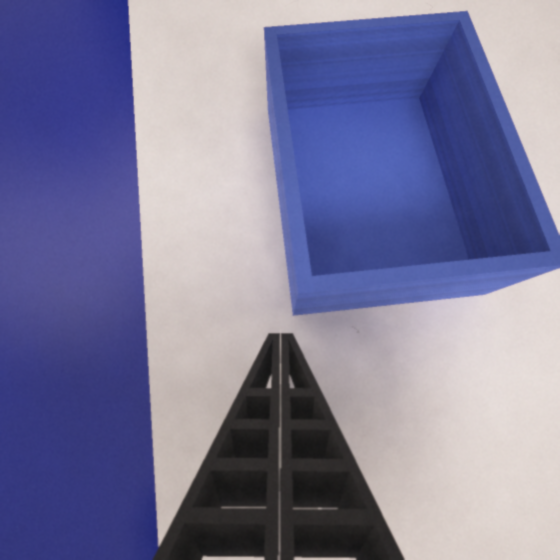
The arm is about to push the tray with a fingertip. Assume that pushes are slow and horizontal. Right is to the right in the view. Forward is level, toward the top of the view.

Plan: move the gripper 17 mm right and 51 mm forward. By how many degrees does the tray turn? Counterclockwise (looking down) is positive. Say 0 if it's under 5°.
-13
